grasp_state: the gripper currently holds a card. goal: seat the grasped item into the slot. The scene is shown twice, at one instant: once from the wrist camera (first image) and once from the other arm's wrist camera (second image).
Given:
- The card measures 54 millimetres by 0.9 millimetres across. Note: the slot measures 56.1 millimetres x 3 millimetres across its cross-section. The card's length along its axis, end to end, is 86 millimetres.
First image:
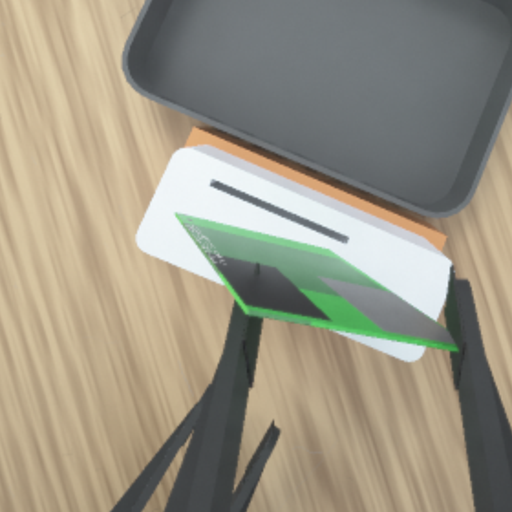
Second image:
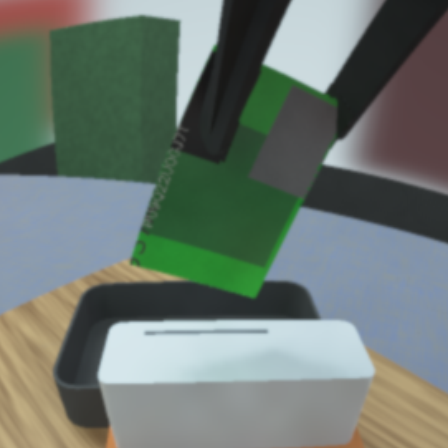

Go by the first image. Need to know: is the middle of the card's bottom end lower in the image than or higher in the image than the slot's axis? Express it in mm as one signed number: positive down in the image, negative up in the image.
3

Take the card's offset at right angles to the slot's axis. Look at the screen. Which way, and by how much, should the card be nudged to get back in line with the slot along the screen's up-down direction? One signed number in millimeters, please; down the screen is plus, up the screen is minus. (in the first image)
-3 mm

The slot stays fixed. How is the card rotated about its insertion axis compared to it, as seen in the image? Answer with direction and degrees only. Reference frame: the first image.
counterclockwise 6 degrees

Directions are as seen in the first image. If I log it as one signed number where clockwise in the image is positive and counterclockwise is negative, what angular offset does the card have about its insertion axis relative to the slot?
-6°

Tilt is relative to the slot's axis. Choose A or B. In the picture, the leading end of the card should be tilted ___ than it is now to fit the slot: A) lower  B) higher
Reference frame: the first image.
A

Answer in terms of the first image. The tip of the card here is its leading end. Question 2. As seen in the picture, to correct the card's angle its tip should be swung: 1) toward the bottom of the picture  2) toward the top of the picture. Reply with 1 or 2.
1

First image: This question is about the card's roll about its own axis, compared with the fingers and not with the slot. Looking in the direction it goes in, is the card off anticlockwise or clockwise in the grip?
clockwise

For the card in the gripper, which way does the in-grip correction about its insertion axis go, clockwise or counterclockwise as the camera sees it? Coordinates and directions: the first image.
counterclockwise

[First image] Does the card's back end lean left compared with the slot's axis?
no

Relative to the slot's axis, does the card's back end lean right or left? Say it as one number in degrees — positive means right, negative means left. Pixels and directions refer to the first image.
20

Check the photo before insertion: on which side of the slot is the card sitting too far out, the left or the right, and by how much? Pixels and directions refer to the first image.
The left, 7 mm

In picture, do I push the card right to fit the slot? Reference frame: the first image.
Yes
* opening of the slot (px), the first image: (279, 211)
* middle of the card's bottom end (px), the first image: (255, 232)
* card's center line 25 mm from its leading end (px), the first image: (279, 253)
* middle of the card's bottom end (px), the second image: (194, 281)
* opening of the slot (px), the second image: (206, 331)
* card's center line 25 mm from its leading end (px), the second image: (217, 225)
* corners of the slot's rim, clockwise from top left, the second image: (144, 331), (268, 329), (268, 333), (144, 334)
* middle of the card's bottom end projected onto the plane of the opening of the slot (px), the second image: (195, 339)
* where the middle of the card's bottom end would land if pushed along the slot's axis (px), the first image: (261, 219)
